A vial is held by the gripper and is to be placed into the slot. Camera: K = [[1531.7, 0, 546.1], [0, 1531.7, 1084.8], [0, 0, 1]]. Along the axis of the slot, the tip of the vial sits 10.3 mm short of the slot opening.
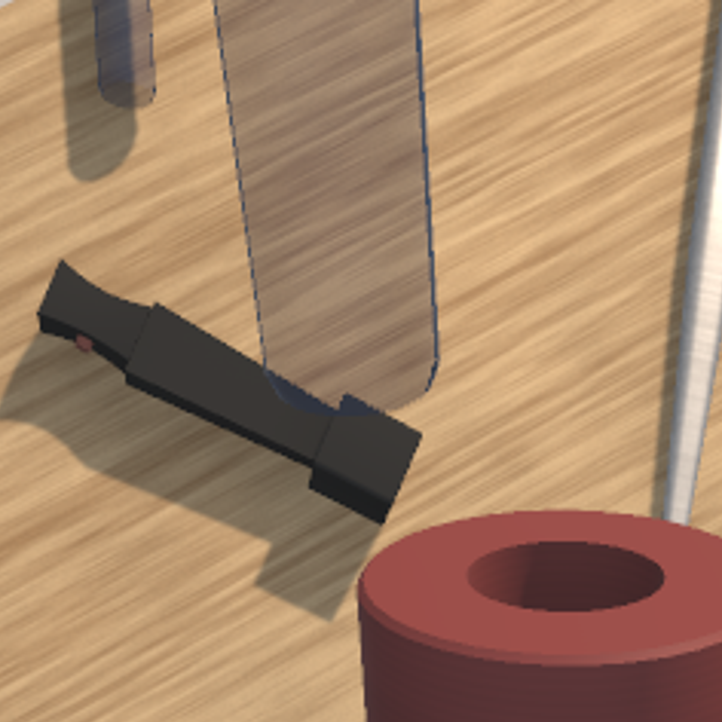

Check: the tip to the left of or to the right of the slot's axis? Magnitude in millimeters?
Left, 11.1 mm
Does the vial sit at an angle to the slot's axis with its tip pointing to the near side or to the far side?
Far side
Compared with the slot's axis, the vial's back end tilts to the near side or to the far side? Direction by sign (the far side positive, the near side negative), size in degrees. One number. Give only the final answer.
-9
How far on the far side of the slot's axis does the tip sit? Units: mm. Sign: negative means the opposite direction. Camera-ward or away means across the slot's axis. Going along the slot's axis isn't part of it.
-0.4
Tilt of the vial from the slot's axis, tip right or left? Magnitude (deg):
Right, 1 degree
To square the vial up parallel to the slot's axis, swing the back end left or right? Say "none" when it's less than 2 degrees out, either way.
none
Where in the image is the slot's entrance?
[565, 574]
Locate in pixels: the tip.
[354, 382]
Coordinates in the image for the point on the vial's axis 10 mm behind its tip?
[332, 165]
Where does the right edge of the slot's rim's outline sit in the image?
[664, 573]
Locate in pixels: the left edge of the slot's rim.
[466, 575]
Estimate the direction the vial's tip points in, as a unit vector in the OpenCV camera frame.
[0.01, 0.68, 0.73]
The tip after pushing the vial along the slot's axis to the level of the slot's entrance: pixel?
[367, 579]
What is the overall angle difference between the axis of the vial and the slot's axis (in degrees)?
9 degrees
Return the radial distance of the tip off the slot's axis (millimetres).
11.1 mm
